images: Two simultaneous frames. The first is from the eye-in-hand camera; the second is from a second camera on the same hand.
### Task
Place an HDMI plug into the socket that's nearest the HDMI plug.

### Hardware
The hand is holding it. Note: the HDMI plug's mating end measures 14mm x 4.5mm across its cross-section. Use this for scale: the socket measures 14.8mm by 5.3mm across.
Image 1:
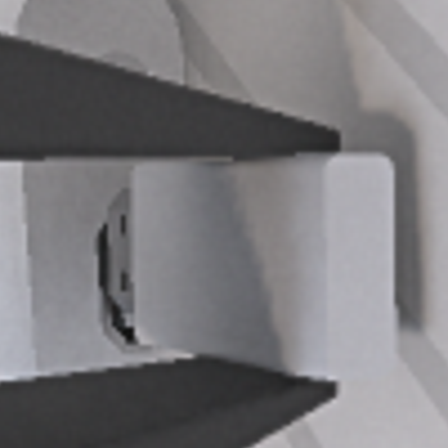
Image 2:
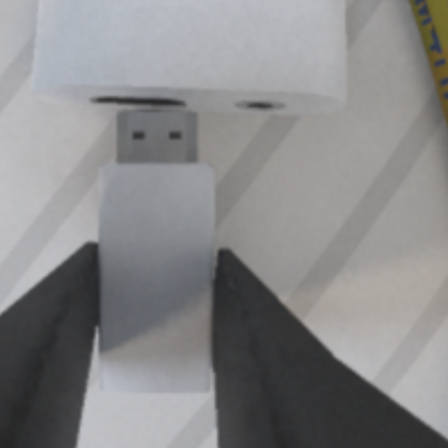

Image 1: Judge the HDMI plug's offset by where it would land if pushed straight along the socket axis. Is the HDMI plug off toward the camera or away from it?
toward
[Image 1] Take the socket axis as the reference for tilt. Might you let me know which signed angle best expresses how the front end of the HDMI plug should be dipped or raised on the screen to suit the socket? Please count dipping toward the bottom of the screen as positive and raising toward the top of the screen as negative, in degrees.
-3°
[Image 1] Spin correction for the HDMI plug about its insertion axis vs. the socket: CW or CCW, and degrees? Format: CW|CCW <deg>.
CCW 4
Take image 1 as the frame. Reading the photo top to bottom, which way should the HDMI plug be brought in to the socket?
Toward the bottom
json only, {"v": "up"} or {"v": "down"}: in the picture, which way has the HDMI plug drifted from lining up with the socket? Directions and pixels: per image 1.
{"v": "up"}
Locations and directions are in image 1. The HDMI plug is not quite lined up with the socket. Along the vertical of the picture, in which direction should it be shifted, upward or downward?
Downward
